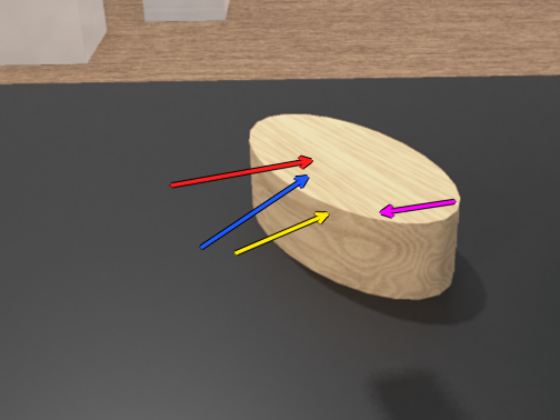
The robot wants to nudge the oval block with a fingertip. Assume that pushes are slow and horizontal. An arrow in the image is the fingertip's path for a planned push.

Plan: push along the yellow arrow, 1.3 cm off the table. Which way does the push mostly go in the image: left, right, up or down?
right

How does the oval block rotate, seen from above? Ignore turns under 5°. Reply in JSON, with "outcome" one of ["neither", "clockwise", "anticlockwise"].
{"outcome": "neither"}
